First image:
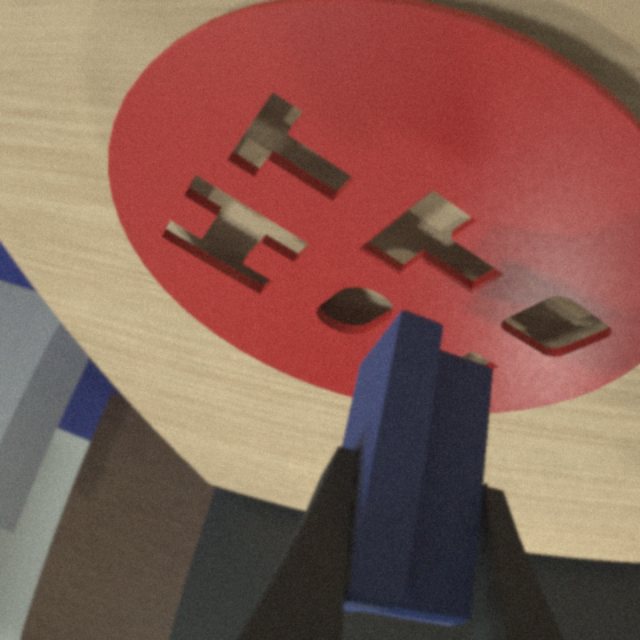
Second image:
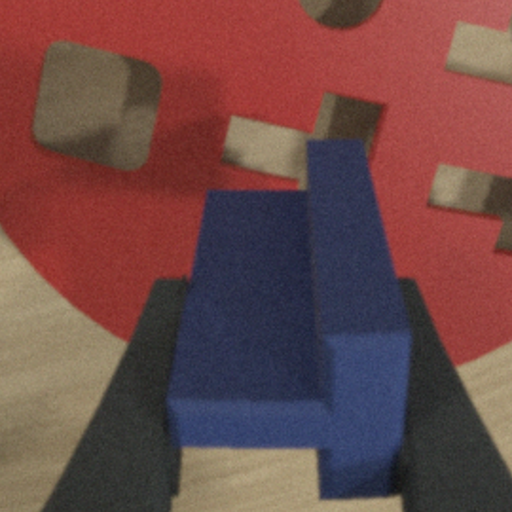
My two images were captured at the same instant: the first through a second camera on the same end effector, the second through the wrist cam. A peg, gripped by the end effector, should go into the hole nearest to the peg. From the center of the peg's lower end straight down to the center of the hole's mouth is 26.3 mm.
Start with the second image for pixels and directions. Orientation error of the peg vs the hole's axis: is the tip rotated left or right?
Right
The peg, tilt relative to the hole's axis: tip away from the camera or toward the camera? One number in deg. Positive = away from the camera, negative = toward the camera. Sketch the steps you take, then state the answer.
If it were straight, the peg would be seen about 24° from end-on
It's seen about 27° from end-on
Its rear end leans 27 - 24 = 3° away from the camera, so its tip points toward the camera
So: -3
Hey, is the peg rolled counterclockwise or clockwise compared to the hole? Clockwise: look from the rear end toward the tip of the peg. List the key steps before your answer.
Across its tip, its midline runs from (215, 206) to (352, 205)
Matched to the hole, that would run from (216, 191) to (350, 220)
So it's rolled about 14° counterclockwise
So: Counterclockwise
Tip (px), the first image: (434, 353)
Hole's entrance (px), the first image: (441, 254)
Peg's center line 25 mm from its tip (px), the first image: (418, 459)
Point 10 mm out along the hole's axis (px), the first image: (435, 287)
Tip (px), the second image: (283, 206)
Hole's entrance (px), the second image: (296, 158)
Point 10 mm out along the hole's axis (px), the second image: (299, 176)
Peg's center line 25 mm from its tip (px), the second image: (284, 284)
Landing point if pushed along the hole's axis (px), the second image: (280, 154)
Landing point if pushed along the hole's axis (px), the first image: (452, 261)
